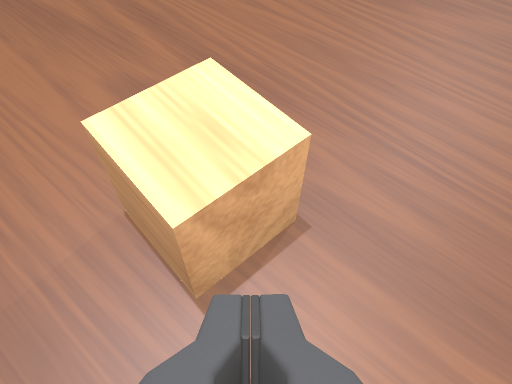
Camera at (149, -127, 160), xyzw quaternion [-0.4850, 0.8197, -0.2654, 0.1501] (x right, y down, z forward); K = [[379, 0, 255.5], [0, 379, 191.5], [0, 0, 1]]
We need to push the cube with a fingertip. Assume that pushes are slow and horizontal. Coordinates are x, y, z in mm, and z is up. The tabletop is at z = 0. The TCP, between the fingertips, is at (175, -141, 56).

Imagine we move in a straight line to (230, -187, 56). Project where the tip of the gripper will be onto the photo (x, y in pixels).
(285, 136)

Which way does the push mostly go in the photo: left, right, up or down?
up

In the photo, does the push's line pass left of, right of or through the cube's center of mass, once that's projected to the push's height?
Right of it

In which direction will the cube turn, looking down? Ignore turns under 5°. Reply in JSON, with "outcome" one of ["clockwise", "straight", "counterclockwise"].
{"outcome": "counterclockwise"}

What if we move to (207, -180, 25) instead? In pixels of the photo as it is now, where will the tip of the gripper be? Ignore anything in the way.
(296, 231)

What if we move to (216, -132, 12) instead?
(183, 280)
